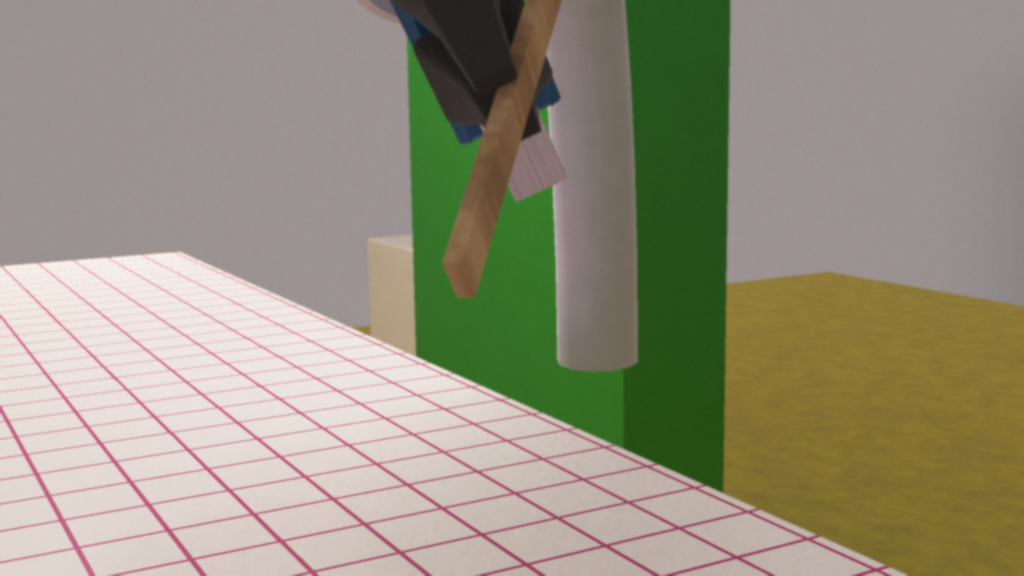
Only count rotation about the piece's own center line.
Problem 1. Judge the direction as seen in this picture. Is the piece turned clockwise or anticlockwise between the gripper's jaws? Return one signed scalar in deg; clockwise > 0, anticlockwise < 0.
+8.2
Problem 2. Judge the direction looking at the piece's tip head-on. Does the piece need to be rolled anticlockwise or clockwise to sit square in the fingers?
Anticlockwise
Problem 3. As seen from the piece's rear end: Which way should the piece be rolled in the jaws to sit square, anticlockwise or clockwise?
Clockwise
